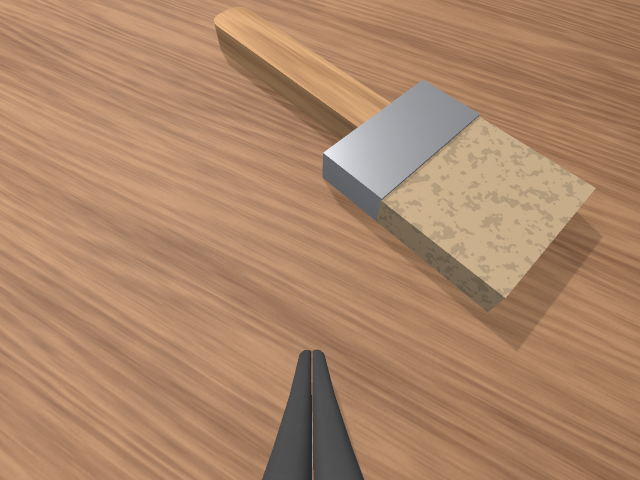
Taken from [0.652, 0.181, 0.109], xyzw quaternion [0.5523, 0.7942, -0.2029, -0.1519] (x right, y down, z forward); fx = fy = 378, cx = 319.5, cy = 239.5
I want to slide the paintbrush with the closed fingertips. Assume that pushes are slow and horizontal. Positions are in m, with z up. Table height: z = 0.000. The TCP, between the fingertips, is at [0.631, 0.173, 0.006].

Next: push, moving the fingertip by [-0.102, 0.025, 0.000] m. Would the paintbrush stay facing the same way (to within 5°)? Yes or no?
No
